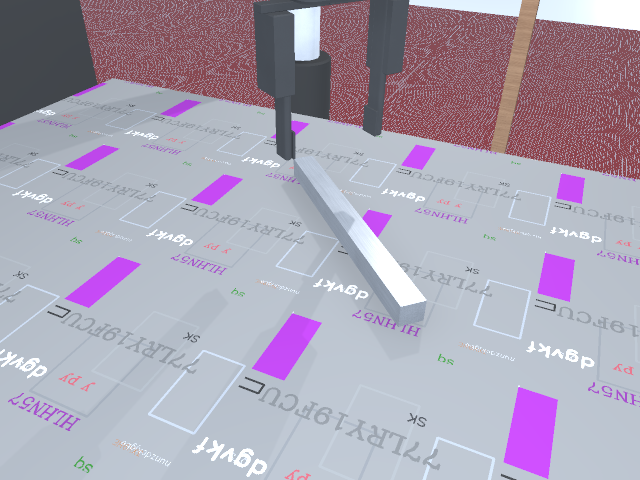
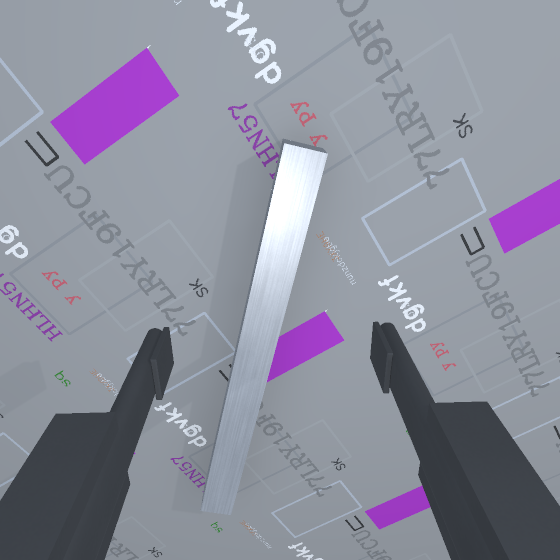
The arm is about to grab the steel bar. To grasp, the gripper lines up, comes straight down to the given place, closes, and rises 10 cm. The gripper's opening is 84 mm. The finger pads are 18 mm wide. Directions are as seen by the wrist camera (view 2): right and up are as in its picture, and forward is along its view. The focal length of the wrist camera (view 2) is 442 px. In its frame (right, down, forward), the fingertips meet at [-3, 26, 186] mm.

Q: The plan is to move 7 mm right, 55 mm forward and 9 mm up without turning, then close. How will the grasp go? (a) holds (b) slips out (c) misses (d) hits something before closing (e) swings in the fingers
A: e
